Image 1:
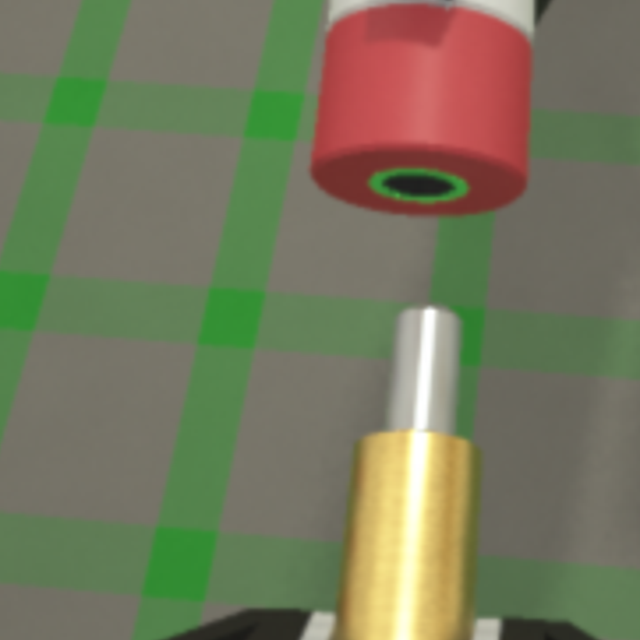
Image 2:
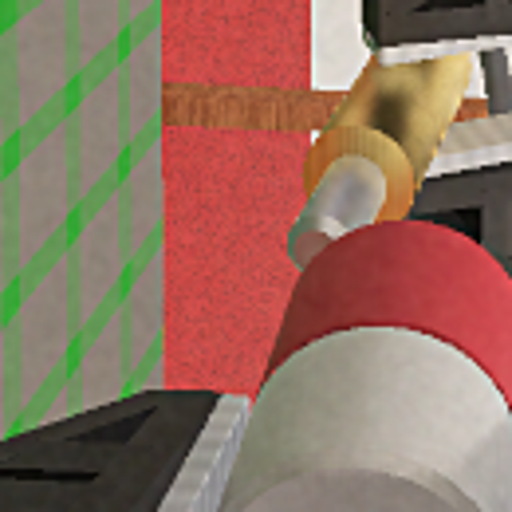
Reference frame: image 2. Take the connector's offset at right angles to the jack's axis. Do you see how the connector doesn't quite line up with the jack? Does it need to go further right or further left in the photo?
It needs to go further right.
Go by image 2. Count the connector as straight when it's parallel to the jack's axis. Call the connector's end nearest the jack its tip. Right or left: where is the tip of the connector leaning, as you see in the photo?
left
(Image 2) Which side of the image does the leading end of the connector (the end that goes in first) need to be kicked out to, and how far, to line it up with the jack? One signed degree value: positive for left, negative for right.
-8°
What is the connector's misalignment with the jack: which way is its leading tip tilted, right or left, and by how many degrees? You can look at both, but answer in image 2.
Left, 8 degrees
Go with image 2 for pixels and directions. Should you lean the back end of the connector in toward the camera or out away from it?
away
